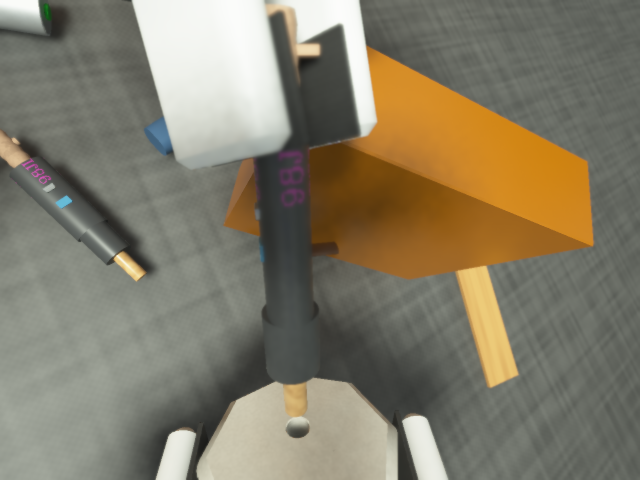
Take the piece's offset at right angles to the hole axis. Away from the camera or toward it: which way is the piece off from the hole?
toward
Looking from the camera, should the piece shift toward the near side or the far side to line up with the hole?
Far side
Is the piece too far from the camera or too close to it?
Too close to the camera, by 2 mm.
